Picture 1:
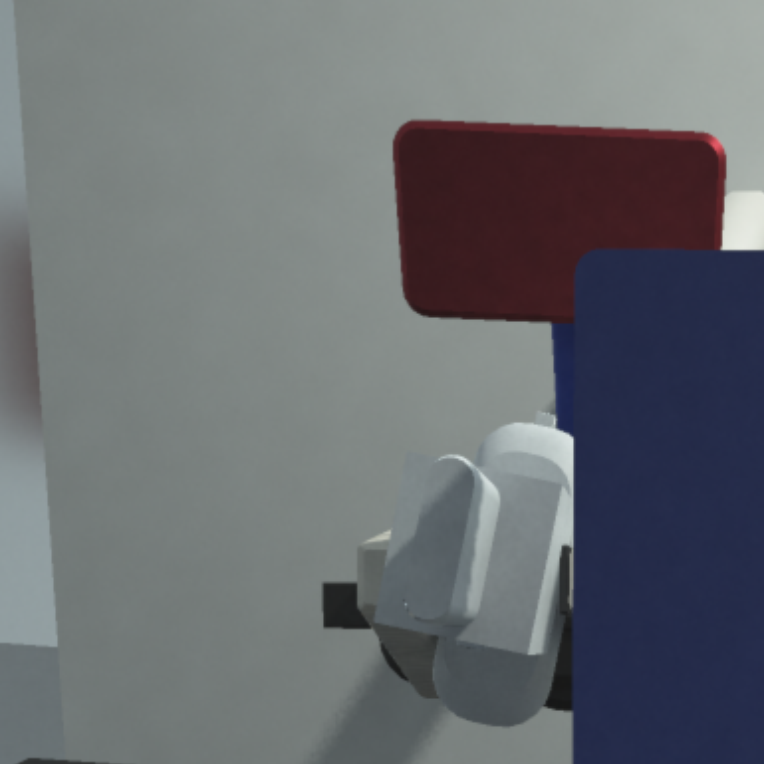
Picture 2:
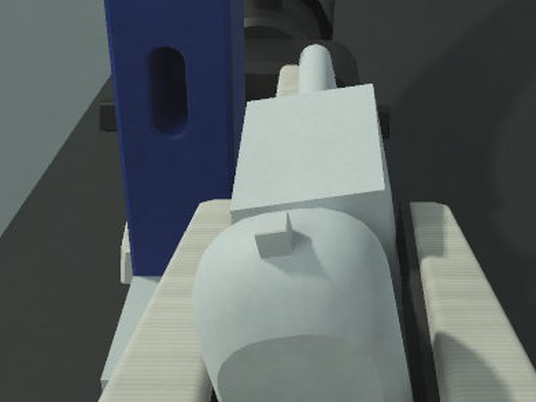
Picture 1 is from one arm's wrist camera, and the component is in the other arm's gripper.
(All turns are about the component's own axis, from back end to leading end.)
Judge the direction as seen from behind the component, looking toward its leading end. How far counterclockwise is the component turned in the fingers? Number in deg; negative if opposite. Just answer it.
11

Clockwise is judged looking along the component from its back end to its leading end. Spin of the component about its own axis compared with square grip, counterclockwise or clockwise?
Counterclockwise

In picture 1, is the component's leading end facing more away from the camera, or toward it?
Toward
